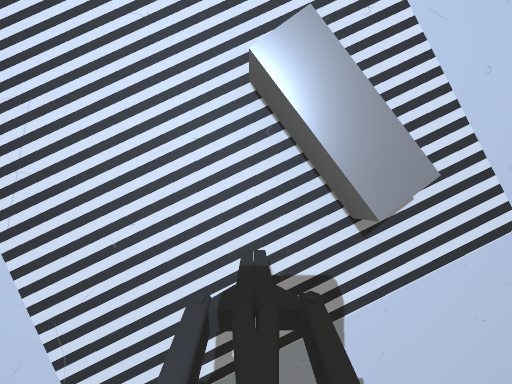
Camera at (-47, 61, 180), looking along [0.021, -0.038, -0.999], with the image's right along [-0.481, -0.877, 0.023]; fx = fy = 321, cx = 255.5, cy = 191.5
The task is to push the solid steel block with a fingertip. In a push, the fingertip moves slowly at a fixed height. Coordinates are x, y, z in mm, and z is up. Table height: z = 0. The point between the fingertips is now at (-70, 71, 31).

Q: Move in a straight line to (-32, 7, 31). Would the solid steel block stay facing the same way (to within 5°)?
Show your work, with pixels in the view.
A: The push goes from (253, 259) to (334, 120).
In the view, it goes mostly up.
The center of mass is at (333, 122). Projected to the push's height, it's at (340, 115).
The push's line passes through the center of mass.
Pushing up, through the center of mass, slides it with almost no turn.
Answer: Yes

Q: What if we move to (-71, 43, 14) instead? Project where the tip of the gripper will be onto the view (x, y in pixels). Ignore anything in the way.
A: (303, 228)

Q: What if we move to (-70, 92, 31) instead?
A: (213, 281)

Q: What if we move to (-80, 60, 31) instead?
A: (285, 265)

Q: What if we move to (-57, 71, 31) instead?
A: (239, 233)

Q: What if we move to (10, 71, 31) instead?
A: (171, 108)

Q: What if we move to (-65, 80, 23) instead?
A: (232, 255)
